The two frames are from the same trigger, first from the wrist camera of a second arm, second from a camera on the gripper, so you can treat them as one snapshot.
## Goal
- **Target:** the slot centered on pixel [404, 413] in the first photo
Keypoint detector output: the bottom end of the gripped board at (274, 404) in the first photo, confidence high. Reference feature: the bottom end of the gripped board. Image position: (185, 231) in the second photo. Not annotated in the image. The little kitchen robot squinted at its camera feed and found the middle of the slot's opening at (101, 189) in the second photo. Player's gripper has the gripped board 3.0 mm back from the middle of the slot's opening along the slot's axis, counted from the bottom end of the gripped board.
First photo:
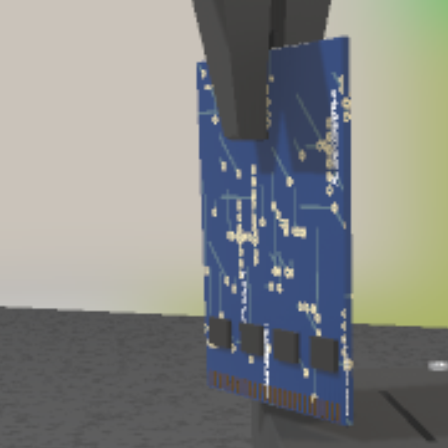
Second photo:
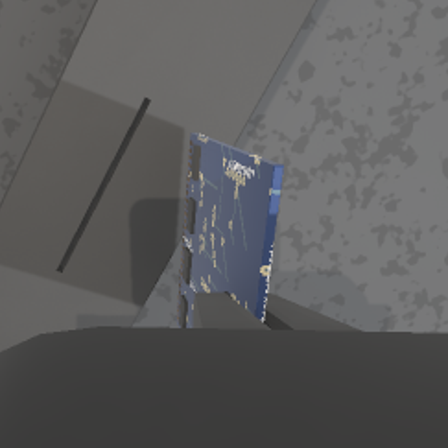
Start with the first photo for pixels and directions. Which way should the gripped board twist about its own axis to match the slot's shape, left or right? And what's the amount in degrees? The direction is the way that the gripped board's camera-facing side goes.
left, 25°
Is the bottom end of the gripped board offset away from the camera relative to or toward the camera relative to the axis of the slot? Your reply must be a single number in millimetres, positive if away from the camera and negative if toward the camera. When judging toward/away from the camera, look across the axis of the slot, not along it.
-4
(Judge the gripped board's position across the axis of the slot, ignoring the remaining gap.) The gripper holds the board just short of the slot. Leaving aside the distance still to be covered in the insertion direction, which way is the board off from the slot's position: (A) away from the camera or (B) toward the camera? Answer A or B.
B
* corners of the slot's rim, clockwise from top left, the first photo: (378, 391), (386, 390), (437, 440), (427, 441)
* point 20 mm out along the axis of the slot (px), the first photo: (404, 317)
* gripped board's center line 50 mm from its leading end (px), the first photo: (268, 154)
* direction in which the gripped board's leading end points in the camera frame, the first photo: [0.03, 0.97, 0.24]
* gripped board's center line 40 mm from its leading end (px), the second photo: (216, 277)
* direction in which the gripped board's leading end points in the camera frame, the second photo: [-0.02, -0.27, 0.96]
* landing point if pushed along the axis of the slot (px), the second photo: (183, 228)
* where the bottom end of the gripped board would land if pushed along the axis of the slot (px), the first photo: (274, 419)
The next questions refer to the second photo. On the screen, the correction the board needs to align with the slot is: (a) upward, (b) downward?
(a) upward
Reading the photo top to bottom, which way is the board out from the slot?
Toward the bottom
